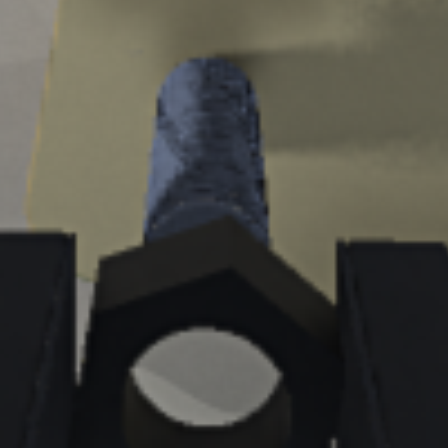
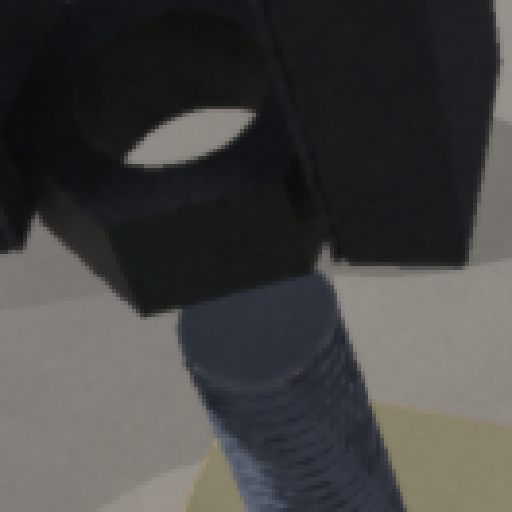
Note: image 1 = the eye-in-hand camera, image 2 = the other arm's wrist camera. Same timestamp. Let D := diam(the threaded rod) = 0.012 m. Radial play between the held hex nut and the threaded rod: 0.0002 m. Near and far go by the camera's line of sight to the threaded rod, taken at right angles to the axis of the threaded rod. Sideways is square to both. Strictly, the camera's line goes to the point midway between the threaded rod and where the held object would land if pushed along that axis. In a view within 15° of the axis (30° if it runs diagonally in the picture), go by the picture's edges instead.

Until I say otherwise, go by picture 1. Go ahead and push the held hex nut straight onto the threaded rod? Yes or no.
Yes. It's lined up and straight, so guide it straight on.
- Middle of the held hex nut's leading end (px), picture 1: (205, 348)
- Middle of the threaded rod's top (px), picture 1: (206, 266)
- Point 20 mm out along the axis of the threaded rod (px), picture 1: (205, 375)
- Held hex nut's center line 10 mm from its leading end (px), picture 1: (205, 412)
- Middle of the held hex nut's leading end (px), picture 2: (207, 183)
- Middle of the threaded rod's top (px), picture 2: (255, 315)
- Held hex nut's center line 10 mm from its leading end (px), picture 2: (171, 88)
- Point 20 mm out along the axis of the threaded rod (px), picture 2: (192, 143)
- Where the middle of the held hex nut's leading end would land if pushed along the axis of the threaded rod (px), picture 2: (255, 314)
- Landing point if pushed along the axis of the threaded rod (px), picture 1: (206, 265)
